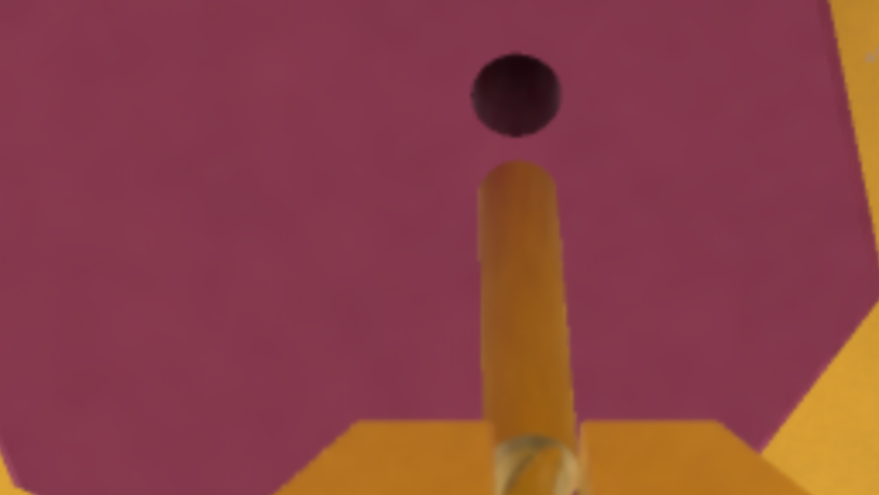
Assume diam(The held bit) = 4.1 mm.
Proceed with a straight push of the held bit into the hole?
Yes. It's lined up and straight, so guide it straight in.
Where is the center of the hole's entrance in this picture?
(516, 95)
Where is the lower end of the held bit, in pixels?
(517, 191)
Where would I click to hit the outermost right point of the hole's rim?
(561, 93)
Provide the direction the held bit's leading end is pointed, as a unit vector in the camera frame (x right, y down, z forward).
[0.00, -0.50, 0.87]
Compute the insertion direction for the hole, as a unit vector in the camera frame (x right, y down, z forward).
[0.00, -0.49, 0.87]
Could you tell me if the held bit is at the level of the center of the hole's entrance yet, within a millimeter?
No
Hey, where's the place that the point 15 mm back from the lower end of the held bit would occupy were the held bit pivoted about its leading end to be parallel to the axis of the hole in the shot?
(524, 333)
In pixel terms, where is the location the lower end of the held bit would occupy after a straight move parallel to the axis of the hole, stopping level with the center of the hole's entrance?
(512, 95)
